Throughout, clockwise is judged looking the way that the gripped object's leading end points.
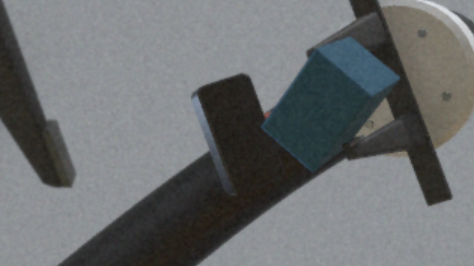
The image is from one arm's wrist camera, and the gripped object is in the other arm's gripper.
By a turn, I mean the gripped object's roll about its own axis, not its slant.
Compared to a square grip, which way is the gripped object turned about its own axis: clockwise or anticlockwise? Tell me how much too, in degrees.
clockwise, 29°
